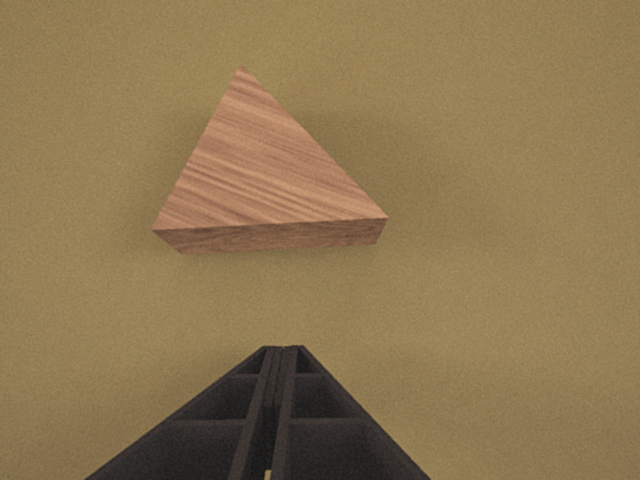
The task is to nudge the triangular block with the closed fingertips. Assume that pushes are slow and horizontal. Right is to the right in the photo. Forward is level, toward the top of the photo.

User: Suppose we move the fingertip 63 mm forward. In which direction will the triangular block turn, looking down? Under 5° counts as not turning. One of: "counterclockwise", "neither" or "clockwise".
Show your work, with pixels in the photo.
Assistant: The push goes from (283, 371) to (286, 171).
In the photo, it goes mostly up.
The center of mass is at (265, 186).
The push's line passes right of the center of mass.
Pushing up, right of the center of mass, turns it counterclockwise.
Answer: counterclockwise
